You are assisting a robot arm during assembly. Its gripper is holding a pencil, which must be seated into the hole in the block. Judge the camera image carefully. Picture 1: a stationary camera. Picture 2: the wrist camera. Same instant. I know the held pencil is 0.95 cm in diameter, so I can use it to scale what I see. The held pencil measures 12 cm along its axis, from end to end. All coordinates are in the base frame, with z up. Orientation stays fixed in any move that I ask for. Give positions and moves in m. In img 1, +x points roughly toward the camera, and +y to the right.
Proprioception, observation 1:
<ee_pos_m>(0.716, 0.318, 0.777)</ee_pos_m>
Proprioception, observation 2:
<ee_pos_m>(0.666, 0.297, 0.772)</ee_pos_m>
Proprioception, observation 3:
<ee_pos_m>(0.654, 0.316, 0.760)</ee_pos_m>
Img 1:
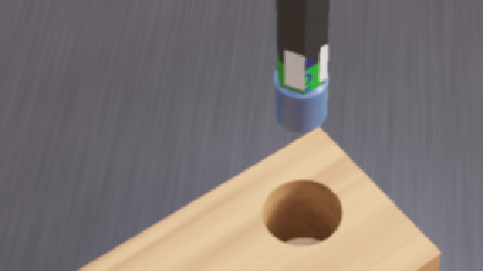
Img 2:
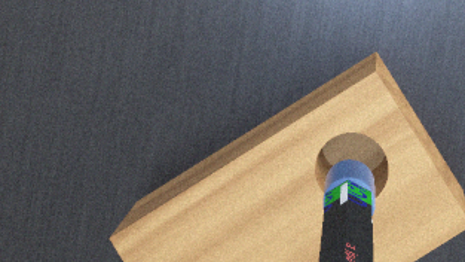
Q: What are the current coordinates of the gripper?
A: (0.654, 0.316, 0.760)
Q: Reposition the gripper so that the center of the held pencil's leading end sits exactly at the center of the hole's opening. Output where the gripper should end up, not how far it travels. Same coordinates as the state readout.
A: (0.659, 0.316, 0.735)
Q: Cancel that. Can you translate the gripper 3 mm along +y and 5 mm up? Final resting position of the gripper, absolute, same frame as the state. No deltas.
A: (0.654, 0.319, 0.765)
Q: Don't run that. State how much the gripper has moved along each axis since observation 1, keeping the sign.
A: (-0.062, -0.002, -0.017)
